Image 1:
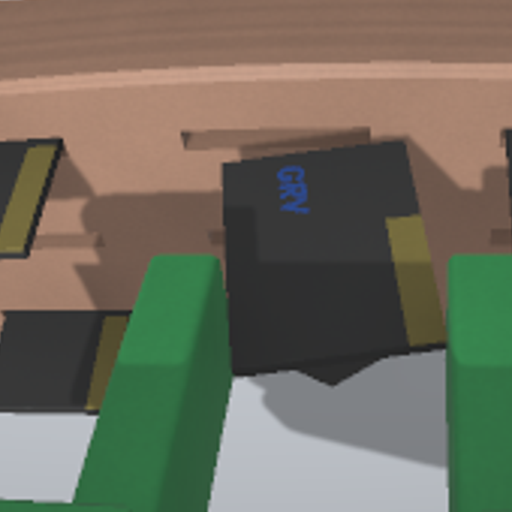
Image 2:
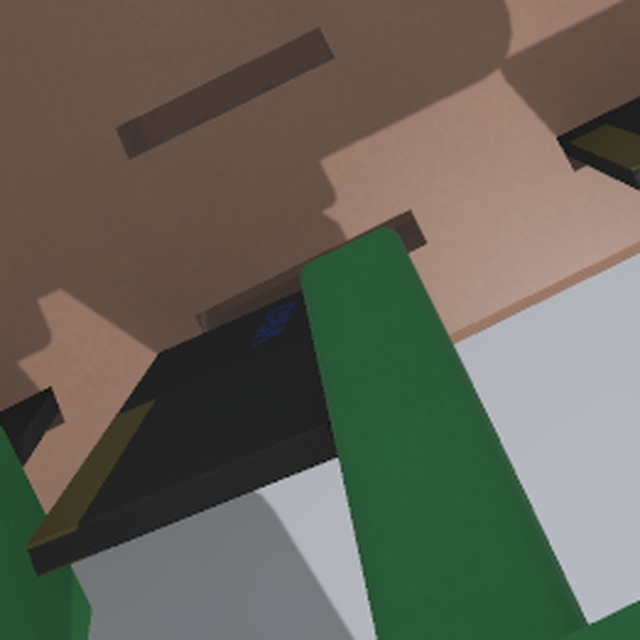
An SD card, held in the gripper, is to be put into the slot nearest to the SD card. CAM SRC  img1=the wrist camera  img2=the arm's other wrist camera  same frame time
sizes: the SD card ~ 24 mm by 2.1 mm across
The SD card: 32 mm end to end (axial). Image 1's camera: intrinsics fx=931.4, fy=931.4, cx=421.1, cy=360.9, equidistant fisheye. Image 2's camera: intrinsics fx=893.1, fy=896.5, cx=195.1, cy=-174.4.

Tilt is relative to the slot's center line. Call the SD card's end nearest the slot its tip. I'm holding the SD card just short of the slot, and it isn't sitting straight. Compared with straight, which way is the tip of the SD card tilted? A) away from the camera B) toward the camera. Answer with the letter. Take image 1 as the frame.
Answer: A

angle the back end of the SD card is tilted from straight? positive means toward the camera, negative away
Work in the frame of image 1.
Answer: +2°

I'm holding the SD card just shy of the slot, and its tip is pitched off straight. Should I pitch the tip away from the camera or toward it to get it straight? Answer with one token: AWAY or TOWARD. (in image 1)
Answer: TOWARD

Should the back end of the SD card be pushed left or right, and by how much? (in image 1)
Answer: Left, 9°

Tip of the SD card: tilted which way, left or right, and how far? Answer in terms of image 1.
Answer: 9° to the left

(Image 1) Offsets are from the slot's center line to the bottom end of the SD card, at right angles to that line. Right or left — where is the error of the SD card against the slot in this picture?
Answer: Right

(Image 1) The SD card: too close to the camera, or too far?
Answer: Too close

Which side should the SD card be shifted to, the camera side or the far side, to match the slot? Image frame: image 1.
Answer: The far side, 1.5 mm.
